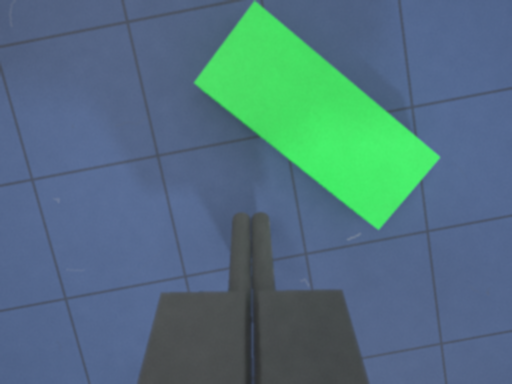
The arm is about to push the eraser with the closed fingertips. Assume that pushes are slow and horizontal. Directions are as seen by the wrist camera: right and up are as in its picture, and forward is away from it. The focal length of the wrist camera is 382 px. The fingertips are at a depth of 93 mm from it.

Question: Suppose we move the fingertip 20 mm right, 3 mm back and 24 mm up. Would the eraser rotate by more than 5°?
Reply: Yes

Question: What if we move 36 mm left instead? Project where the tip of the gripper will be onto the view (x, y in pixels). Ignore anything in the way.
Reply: [104, 245]

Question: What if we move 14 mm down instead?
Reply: [251, 304]

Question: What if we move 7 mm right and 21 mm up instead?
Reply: [280, 161]
